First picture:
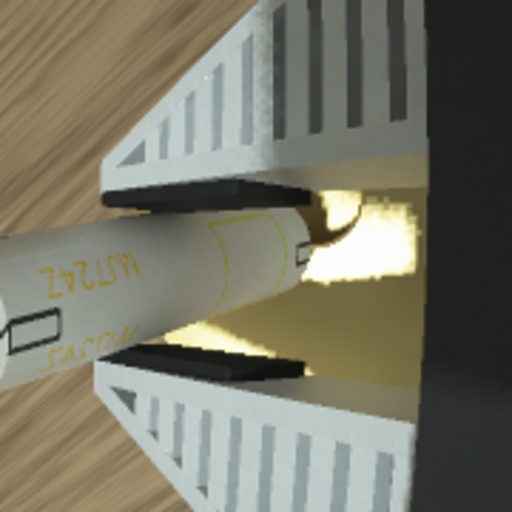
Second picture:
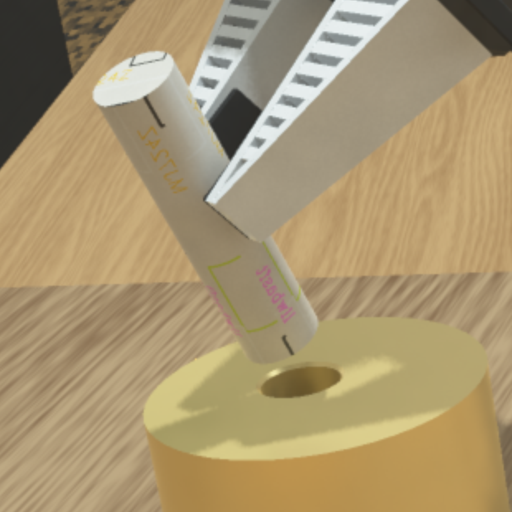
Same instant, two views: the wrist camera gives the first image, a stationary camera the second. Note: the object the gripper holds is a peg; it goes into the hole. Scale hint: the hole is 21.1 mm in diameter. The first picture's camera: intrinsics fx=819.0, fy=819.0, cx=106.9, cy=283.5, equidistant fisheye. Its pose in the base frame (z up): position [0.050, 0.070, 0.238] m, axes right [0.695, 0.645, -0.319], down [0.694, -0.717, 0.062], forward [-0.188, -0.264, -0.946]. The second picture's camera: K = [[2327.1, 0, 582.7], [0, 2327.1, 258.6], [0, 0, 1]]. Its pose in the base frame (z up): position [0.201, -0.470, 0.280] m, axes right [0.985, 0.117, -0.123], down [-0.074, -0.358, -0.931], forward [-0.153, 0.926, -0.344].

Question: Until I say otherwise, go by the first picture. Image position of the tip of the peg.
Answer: [266, 245]
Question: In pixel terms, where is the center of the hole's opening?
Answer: [312, 198]
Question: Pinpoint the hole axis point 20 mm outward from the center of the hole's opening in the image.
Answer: [305, 194]
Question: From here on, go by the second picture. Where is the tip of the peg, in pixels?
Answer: [280, 335]
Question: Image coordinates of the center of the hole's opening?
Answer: [300, 379]
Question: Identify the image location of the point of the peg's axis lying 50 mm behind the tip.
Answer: [193, 184]
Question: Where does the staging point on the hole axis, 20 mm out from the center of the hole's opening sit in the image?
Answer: [287, 307]
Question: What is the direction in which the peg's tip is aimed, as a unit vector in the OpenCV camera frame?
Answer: [0.34, 0.74, 0.59]
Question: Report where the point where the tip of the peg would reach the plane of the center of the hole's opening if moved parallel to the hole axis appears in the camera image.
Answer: [292, 400]
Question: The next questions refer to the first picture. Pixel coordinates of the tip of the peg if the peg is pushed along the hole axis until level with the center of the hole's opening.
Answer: [276, 244]
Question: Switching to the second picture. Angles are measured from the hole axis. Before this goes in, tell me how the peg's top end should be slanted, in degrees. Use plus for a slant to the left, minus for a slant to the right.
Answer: -16°
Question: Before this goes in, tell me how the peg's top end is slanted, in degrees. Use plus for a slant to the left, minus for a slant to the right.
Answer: +16°
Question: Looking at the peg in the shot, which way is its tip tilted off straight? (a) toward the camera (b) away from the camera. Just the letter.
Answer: b
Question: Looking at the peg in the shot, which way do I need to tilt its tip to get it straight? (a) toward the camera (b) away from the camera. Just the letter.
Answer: a
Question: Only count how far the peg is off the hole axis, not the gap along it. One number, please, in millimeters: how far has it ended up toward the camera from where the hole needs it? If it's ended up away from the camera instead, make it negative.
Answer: +12.9 mm
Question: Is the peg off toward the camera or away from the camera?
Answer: toward the camera
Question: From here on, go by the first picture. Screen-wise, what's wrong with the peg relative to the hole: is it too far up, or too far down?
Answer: It's too far down on the screen.
